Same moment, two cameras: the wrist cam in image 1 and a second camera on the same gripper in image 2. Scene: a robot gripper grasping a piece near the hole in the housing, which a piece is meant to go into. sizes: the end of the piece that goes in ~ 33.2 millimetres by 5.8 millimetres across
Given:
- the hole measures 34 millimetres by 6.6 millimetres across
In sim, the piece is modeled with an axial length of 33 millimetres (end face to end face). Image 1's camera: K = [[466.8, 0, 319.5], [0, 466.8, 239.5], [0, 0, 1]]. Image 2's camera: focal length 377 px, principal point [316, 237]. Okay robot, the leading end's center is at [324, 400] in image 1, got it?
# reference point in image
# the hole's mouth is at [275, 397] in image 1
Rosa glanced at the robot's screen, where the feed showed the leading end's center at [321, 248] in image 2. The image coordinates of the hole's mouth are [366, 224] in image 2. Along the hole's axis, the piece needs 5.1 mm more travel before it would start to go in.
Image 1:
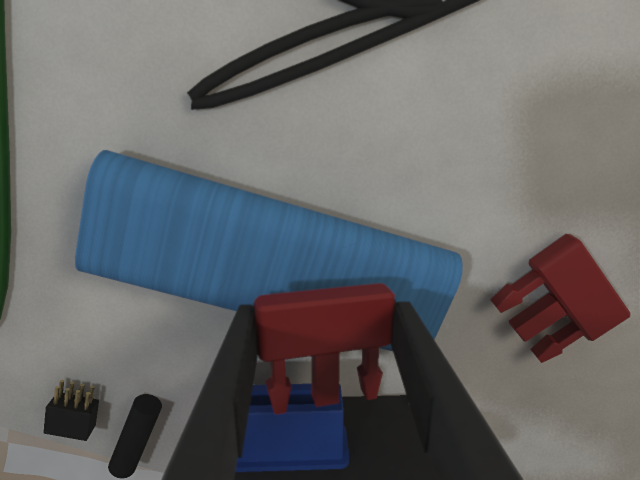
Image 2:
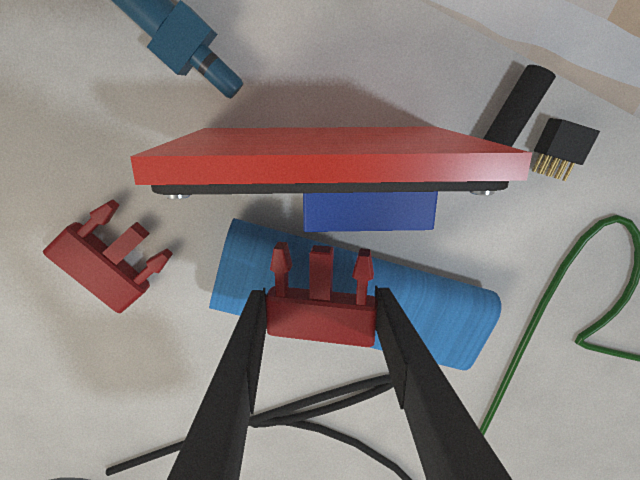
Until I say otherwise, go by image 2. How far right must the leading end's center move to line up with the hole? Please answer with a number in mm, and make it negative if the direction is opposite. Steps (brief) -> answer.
Leading end at [321, 248], hole at [366, 224]
Gap along the axis ≈ 5.1 mm
Pushed straight in, it lands at [321, 233]
Its miss has a component of 43.9 px left
Scale that way ≈ 3.15 px/mm
Offset = 43.9 / 3.15 = 13.9 mm
Final answer: 13.9

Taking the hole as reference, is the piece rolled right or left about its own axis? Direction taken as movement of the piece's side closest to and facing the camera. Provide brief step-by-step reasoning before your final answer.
Across its leading end, its midline runs from [275, 245] to [369, 252]
Matched to the hole, that would run from [273, 249] to [369, 248]
So it's rolled about 12° left
Final answer: Left

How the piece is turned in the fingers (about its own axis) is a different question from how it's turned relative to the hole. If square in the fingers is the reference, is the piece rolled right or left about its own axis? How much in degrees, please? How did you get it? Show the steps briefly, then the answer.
Across its leading end, its midline runs from [275, 245] to [369, 252]
Square in the fingers, that would run from [273, 249] to [369, 248]
So it's rolled about 12° left
Final answer: 12 deg left

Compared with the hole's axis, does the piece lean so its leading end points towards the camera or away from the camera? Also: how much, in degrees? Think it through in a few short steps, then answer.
Leading end at [321, 248]
30 mm back along its center line: [320, 327]
If it were straight, that would be at [321, 329]
The difference has a component of 2.0 px away from the camera
At about 1.72 px/mm, that's 2.0 / 1.72 = 1.2 mm
Its rear end leans asin(1.2 / 30) = 2° that way, so its leading end points towards the camera
Final answer: 2 deg towards

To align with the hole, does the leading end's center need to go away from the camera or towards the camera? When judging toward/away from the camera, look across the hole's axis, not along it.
Away

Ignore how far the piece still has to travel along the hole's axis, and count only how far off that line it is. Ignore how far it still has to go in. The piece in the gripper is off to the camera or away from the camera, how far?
To the camera, 9.5 mm.
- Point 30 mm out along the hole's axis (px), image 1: [271, 311]
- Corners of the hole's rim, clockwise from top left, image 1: [221, 392], [330, 389], [331, 403], [217, 406]
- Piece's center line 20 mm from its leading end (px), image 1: [325, 338]
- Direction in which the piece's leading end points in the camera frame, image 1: [0.00, 0.95, 0.31]
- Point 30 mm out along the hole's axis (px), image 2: [362, 303]
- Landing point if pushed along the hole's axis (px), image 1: [324, 414]
